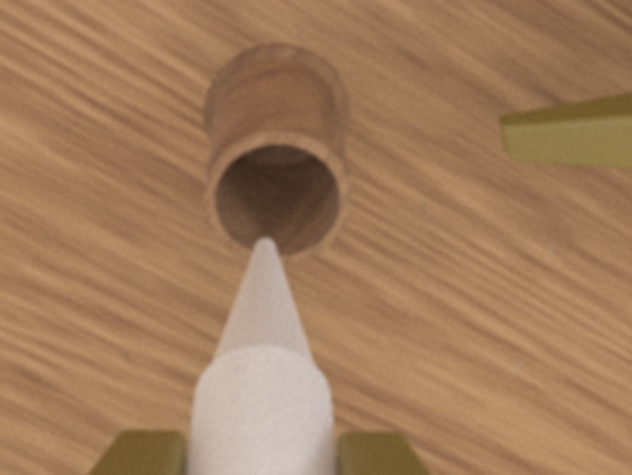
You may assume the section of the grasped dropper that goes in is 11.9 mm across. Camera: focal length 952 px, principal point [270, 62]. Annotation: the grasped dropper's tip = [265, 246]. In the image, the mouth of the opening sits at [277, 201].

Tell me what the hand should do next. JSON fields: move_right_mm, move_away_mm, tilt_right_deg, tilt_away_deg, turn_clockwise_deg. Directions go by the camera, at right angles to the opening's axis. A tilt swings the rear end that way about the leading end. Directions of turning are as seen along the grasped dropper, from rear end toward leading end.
{"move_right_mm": 1.6, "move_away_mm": -1.5, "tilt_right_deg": 0, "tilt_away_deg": 0, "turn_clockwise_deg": 0}

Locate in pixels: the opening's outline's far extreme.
[277, 256]

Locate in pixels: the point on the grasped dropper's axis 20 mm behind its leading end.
[263, 342]

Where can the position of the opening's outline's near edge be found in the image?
[277, 143]

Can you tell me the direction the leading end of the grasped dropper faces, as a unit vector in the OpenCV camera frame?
[0.00, -0.34, 0.94]

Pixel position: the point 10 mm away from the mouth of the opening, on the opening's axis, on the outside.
[278, 238]

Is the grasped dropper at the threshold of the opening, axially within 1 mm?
No

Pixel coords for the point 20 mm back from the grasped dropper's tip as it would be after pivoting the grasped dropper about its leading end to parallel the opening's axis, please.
[263, 342]

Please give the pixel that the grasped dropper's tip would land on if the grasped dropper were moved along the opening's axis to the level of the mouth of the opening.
[265, 210]

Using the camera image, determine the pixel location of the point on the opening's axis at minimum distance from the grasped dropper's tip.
[278, 236]
